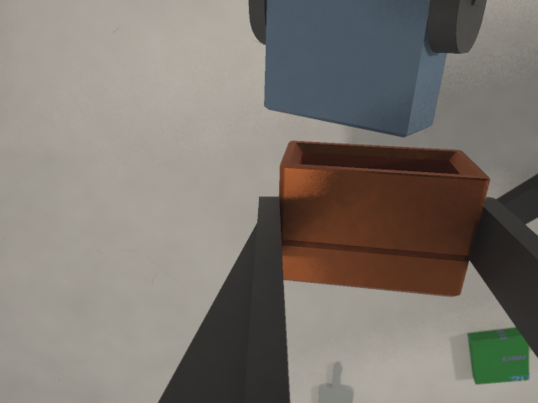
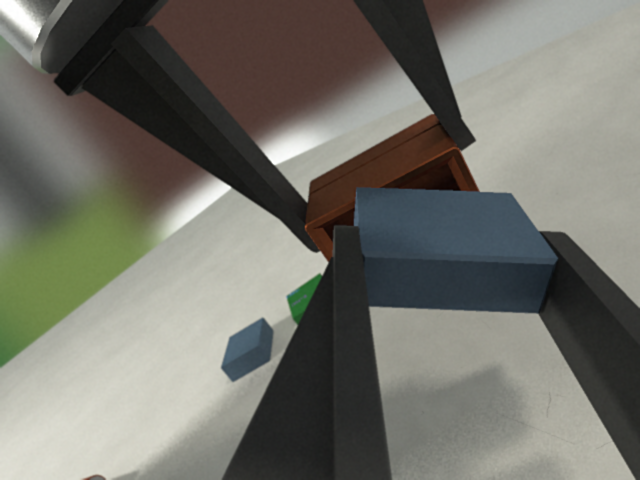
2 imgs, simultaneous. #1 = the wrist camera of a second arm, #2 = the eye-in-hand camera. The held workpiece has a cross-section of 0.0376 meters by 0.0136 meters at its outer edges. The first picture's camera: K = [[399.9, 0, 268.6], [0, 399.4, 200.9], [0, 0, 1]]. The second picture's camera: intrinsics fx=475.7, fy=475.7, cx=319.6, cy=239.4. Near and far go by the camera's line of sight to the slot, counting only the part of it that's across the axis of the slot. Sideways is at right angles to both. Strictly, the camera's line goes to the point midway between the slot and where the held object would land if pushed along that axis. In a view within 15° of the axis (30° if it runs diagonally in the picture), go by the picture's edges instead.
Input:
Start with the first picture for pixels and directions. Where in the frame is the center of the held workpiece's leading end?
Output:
[342, 118]

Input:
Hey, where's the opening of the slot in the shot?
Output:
[377, 157]

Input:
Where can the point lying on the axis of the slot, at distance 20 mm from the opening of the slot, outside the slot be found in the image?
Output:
[388, 73]

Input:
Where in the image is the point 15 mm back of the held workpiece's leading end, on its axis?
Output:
[349, 50]

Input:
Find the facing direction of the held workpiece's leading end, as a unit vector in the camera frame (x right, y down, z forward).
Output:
[-0.03, 0.91, 0.41]

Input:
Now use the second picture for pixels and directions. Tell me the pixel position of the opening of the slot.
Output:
[395, 220]

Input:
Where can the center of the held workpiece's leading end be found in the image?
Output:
[429, 213]

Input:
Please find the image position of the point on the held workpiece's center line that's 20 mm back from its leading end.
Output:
[443, 256]

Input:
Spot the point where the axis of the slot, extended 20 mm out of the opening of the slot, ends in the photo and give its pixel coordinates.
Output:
[404, 259]

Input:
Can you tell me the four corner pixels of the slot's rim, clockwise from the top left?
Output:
[322, 231], [449, 165], [470, 209], [348, 268]

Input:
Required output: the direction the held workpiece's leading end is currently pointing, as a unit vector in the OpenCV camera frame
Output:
[0.04, -0.52, 0.86]

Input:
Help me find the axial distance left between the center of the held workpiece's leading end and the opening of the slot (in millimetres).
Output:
10

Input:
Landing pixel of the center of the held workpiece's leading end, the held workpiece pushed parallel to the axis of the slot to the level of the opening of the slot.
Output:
[422, 196]

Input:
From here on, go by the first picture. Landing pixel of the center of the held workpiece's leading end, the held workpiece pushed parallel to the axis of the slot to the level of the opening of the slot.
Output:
[338, 158]

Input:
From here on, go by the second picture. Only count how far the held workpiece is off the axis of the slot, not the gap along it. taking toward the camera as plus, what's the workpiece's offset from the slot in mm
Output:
+5 mm

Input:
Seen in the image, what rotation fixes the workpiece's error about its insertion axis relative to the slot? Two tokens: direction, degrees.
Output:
anticlockwise 33

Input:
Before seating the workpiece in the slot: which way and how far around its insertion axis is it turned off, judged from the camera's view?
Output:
clockwise 33°
